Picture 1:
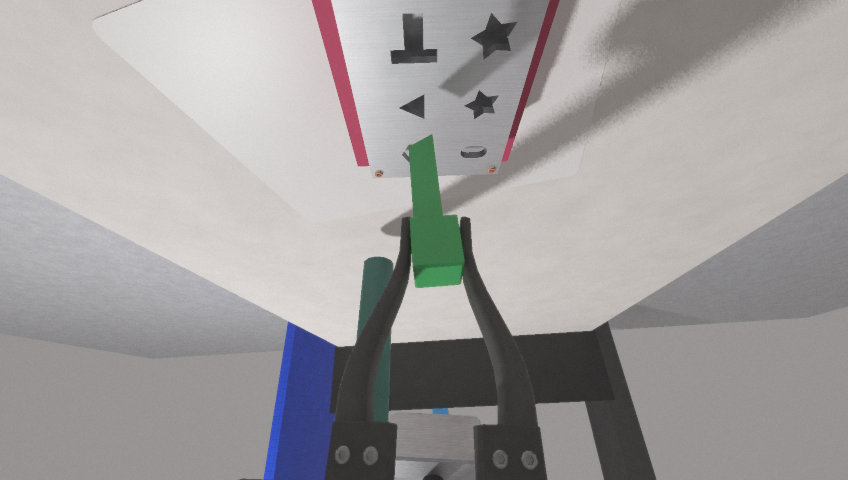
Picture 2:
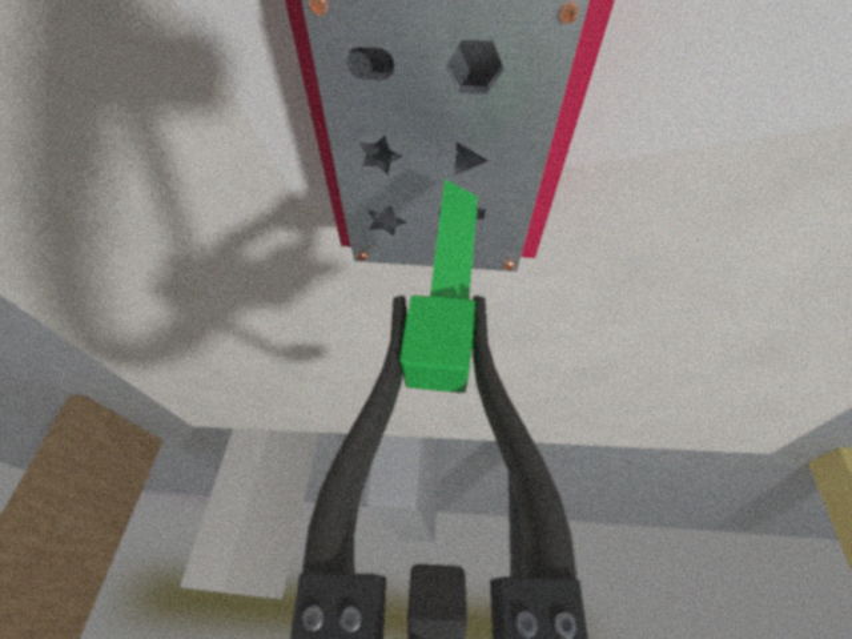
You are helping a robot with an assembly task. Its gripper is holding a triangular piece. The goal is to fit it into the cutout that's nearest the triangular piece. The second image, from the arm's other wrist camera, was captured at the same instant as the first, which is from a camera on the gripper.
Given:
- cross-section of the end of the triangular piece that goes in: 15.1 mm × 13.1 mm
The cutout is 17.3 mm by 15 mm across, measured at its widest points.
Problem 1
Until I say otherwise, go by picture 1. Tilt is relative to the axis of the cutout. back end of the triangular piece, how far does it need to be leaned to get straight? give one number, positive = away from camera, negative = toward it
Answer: +4°

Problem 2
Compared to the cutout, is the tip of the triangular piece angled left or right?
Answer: Left.

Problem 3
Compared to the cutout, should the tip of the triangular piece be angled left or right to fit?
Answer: Right.

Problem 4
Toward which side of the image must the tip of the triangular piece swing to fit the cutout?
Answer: Right

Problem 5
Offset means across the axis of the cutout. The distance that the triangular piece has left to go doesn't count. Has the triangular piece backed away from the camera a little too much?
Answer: Yes

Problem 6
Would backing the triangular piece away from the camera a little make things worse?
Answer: Yes

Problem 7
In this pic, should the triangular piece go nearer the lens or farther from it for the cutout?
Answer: Nearer

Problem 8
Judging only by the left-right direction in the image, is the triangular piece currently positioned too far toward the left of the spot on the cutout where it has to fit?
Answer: No

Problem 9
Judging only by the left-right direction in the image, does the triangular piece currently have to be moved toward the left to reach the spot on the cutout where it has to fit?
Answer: Yes

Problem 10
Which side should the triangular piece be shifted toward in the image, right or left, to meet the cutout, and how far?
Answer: Left, 3.7 mm
